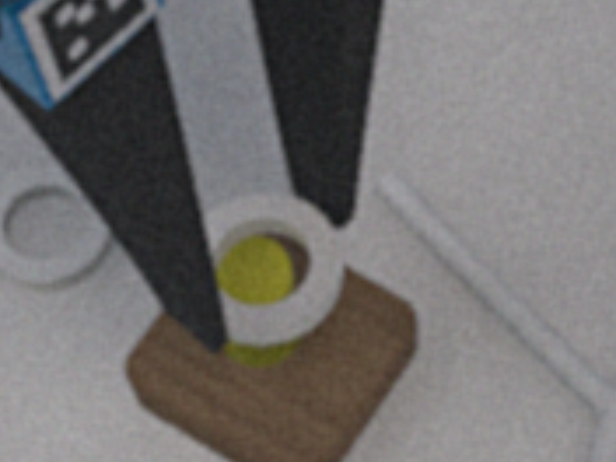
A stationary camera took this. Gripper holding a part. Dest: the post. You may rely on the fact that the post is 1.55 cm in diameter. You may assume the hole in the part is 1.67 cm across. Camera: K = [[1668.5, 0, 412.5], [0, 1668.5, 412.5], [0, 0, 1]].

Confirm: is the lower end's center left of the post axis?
No
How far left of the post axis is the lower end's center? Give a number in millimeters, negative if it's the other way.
-3.0
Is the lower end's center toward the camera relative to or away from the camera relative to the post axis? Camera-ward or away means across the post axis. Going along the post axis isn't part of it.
Toward
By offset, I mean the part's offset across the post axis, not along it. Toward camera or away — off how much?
4.5 mm toward the camera.
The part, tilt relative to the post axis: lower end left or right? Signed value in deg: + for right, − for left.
+2
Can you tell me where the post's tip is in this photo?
(246, 273)
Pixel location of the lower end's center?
(265, 275)
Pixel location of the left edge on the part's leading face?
(189, 293)
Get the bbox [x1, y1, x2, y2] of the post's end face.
[202, 234, 291, 314]
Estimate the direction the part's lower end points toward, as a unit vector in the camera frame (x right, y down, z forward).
[0.06, 0.39, 0.92]
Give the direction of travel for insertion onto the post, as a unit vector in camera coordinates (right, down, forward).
[0.01, 0.35, 0.94]
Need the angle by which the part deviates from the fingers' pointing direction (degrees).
4
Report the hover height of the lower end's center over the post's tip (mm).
7.2
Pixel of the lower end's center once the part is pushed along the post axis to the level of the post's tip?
(269, 293)
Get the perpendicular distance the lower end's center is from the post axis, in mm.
5.4
